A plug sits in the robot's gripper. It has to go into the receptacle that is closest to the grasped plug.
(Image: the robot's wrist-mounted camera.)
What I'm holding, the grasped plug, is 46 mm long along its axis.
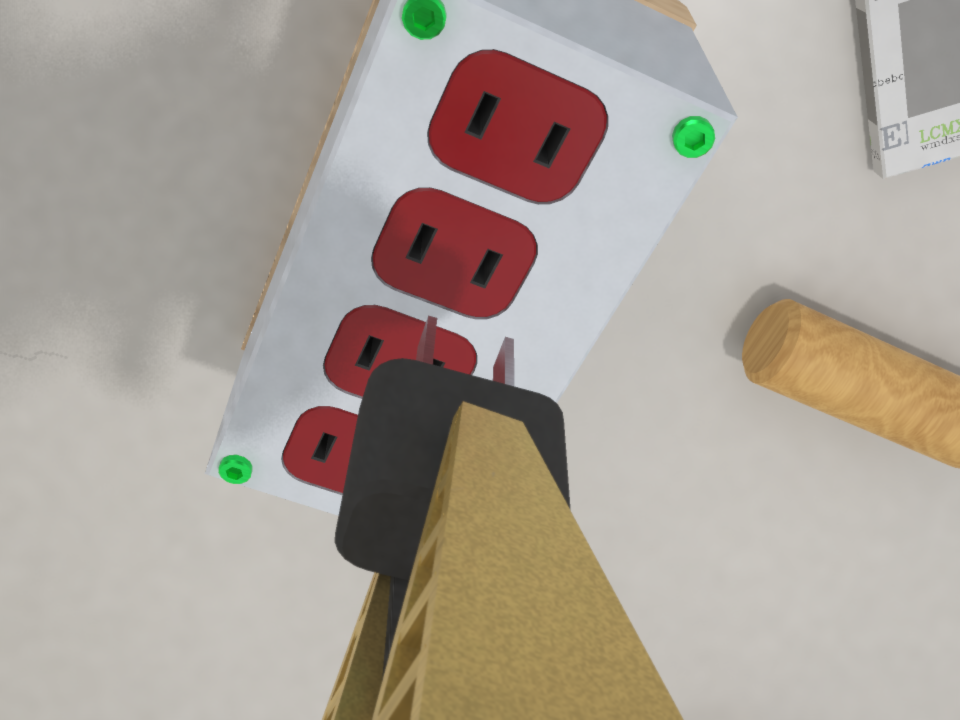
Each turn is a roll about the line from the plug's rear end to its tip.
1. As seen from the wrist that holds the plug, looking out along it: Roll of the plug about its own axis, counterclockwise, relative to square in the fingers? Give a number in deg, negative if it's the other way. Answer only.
+7
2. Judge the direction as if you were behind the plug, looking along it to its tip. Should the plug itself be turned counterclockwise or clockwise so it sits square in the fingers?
clockwise
